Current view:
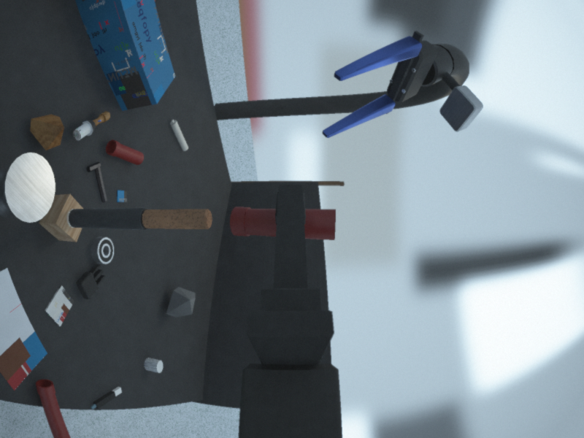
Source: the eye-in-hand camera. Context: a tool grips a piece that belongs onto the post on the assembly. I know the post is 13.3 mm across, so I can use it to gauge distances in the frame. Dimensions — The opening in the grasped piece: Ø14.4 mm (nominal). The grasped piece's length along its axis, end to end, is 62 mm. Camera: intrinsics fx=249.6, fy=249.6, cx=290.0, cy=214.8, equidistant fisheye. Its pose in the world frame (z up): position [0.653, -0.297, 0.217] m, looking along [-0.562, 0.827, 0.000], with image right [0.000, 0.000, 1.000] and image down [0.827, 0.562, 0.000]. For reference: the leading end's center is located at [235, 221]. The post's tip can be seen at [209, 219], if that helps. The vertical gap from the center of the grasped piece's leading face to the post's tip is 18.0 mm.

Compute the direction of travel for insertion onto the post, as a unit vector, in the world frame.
[0.00, 0.00, -1.00]

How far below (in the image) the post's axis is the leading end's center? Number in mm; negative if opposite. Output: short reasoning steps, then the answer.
Leading end at [235, 221], post at [209, 219]
Gap along the axis ≈ 18.0 mm
Pushed straight on, it lands at [208, 221]
Its miss has a component of 1.8 px toward the bottom of the picture
Scale that way ≈ 1.54 px/mm
Offset = 1.8 / 1.54 = 1.2 mm
=> 1.2

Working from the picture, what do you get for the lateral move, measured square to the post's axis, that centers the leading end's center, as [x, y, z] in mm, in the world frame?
[-1.7, 0.5, 0.0]

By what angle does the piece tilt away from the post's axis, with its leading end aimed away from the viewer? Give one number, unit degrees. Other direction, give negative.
9

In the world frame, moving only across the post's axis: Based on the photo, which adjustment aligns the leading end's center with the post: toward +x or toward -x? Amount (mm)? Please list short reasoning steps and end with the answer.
Move toward the bottom of the picture ≈ -1.2 mm, along [0.84, 0.54, 0.00]
Move away from the viewer ≈ 1.3 mm, along [-0.54, 0.84, 0.00]
x: -1.2 × 0.84 + 1.3 × -0.54 = -1.7 mm
=> -x, 1.7 mm

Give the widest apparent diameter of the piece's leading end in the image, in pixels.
28 px

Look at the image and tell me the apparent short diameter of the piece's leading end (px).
11 px

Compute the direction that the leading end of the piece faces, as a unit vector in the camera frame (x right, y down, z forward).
[-0.99, -0.03, 0.16]

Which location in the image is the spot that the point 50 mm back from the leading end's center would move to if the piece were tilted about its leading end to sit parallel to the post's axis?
[314, 221]

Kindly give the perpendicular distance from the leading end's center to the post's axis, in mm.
1.8 mm

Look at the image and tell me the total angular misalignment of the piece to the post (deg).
10°
